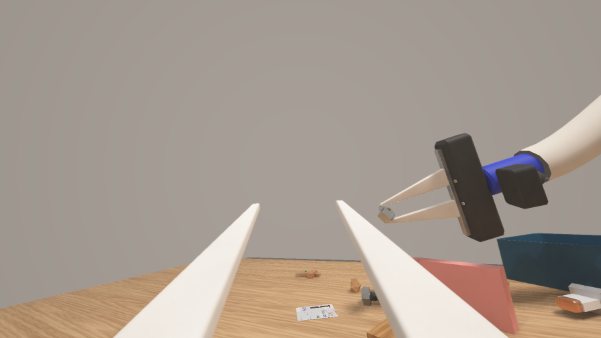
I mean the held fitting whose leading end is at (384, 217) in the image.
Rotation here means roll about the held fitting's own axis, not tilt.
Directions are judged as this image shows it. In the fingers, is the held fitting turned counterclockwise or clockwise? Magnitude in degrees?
counterclockwise, 29°
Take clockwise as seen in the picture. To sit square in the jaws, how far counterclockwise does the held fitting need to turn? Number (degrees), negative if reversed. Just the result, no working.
-29
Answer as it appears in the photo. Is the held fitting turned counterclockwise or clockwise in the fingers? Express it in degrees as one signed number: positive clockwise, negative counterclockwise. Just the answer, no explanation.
-29
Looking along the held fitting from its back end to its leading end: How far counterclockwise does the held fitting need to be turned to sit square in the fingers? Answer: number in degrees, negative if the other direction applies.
29
